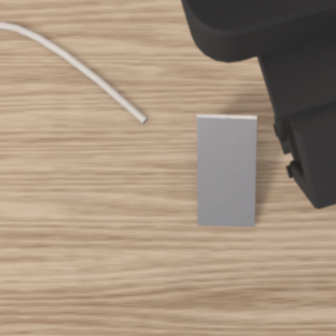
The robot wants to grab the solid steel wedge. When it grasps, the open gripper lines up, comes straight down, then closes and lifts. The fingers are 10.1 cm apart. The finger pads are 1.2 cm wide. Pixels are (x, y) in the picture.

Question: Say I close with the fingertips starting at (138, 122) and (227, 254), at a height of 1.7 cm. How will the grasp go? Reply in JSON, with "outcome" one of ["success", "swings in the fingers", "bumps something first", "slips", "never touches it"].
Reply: {"outcome": "never touches it"}
